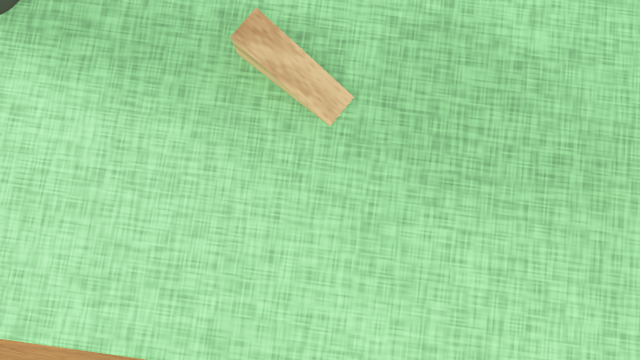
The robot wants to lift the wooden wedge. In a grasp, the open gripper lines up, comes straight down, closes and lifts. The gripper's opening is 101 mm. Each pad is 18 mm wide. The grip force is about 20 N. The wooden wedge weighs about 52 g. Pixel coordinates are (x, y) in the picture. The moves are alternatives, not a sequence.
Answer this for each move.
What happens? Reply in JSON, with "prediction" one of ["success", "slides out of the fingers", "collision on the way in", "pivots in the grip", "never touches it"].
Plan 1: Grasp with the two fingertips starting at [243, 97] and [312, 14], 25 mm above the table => {"prediction": "success"}
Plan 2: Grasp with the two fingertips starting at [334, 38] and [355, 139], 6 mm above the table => {"prediction": "slides out of the fingers"}
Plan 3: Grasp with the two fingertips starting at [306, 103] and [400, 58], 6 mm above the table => {"prediction": "collision on the way in"}
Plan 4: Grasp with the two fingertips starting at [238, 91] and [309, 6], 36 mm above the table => {"prediction": "never touches it"}
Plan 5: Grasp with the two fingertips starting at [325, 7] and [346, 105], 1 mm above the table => {"prediction": "collision on the way in"}
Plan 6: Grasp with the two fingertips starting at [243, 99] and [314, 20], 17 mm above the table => {"prediction": "success"}
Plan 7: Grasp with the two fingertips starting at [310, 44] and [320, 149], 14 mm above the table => {"prediction": "slides out of the fingers"}
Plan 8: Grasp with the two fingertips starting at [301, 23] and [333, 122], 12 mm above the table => {"prediction": "slides out of the fingers"}
